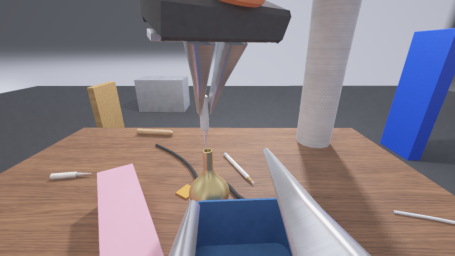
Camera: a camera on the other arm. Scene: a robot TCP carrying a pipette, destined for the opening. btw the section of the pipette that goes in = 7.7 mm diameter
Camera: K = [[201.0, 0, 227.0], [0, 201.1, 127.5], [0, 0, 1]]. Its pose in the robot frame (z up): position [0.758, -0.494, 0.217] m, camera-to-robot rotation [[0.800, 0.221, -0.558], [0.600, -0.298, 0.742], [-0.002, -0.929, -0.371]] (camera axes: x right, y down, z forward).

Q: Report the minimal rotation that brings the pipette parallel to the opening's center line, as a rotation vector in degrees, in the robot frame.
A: [0, 1, 0]

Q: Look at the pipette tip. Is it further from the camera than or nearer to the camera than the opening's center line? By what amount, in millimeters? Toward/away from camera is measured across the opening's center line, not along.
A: Hard to tell from this view: probably between 4.0 mm nearer and 8.0 mm further. I'd look again from closer, or from another side.

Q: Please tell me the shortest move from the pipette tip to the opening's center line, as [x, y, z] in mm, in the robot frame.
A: [3.2, -0.9, 0.0]

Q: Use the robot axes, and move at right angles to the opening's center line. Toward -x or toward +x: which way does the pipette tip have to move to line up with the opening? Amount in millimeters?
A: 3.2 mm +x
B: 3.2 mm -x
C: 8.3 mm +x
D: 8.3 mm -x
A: A

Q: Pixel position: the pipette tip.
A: [206, 147]

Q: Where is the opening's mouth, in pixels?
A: [207, 150]

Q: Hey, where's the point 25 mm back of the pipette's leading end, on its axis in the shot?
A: [204, 129]

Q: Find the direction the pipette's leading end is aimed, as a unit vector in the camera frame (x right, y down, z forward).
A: [0.01, 0.93, 0.37]

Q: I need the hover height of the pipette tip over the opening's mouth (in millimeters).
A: 2.5

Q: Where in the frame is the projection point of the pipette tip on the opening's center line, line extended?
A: [207, 148]

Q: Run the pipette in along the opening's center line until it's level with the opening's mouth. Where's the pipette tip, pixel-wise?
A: [206, 149]
